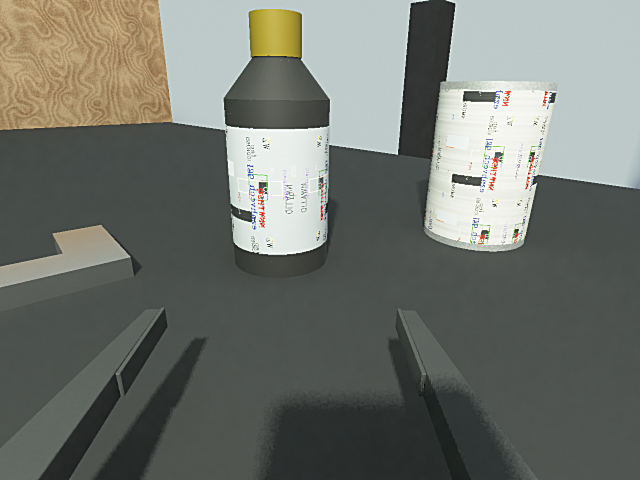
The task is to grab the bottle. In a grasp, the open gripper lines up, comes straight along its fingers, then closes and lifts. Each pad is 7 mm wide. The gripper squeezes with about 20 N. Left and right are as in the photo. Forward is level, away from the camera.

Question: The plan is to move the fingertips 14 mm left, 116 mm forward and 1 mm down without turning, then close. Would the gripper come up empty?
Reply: No.

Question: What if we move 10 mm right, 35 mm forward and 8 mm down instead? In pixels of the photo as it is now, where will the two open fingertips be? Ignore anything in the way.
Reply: [222, 288] and [402, 289]

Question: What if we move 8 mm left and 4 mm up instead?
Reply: [139, 305] and [372, 306]
